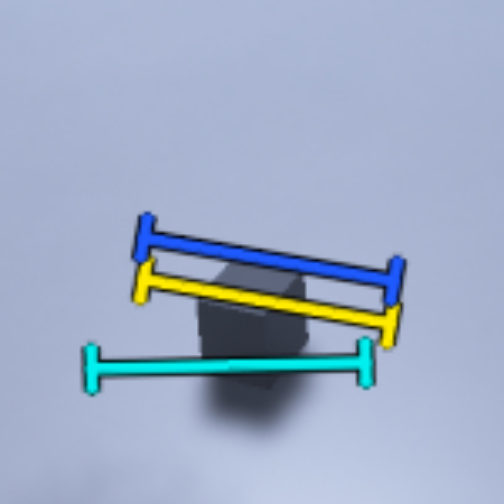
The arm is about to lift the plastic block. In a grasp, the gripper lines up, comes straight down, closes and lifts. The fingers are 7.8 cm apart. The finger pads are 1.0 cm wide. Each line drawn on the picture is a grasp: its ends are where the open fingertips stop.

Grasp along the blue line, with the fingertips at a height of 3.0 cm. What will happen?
The fingers miss it, and close on air.
